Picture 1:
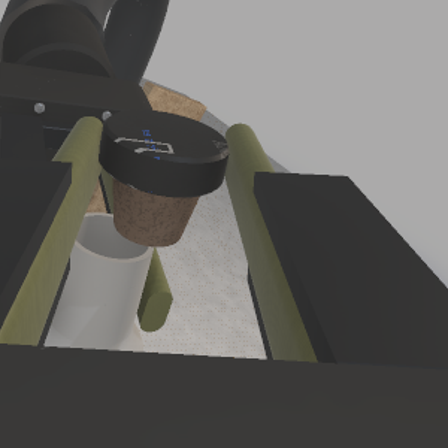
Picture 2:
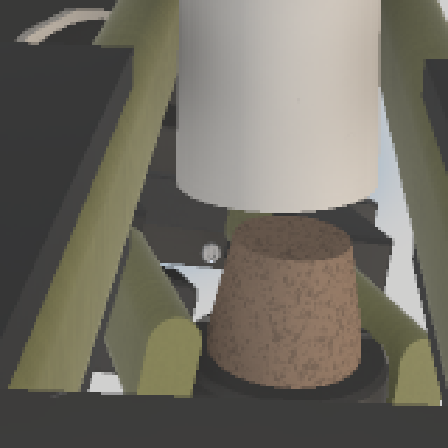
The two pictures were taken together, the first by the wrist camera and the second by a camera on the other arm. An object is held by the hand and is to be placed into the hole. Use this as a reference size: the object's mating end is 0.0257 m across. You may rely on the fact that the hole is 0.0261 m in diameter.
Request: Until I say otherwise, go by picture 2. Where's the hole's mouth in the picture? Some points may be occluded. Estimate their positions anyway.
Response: (277, 178)
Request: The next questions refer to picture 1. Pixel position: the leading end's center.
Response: (148, 227)
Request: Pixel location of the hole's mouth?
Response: (110, 235)
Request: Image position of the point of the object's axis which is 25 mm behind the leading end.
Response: (164, 146)
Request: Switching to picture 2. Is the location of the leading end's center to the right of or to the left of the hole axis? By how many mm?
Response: Right, 2.5 mm
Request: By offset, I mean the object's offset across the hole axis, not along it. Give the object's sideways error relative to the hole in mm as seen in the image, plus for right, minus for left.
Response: +2.5 mm
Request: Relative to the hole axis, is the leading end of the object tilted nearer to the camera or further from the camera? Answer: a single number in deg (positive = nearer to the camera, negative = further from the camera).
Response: 1
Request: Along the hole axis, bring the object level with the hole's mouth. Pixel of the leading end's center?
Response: (294, 139)
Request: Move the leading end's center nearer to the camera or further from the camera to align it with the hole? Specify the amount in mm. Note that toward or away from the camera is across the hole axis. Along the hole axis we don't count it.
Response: Nearer, 22.1 mm
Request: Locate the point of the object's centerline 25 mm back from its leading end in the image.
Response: (280, 384)
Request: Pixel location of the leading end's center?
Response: (292, 237)
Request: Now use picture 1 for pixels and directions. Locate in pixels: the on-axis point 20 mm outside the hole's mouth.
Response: (124, 180)
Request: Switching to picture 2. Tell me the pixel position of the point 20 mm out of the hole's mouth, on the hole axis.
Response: (275, 315)
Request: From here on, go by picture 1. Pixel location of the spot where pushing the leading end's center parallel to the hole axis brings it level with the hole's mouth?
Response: (134, 277)
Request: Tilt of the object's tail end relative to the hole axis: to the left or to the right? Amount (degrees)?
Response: Left, 3°
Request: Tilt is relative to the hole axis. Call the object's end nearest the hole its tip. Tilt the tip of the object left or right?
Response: Left
